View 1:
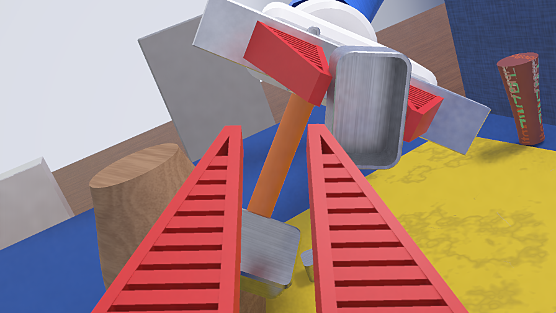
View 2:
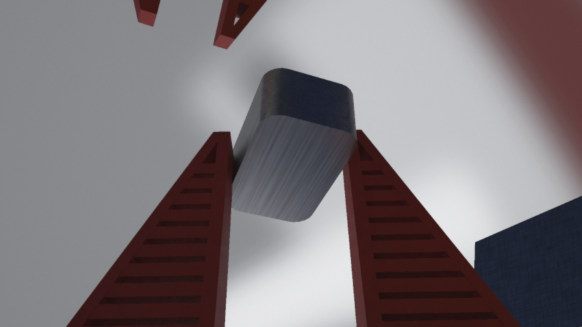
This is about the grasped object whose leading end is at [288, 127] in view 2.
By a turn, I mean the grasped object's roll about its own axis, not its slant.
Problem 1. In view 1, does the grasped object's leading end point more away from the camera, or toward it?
toward
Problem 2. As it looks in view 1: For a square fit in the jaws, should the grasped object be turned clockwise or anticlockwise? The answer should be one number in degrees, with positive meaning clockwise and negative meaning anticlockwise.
19.8
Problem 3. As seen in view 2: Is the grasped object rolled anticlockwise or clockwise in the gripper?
clockwise
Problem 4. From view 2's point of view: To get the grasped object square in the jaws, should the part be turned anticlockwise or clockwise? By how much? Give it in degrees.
anticlockwise, 19.8°
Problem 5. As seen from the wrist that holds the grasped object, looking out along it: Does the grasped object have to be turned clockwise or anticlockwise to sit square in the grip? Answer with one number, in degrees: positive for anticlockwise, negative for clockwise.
19.8
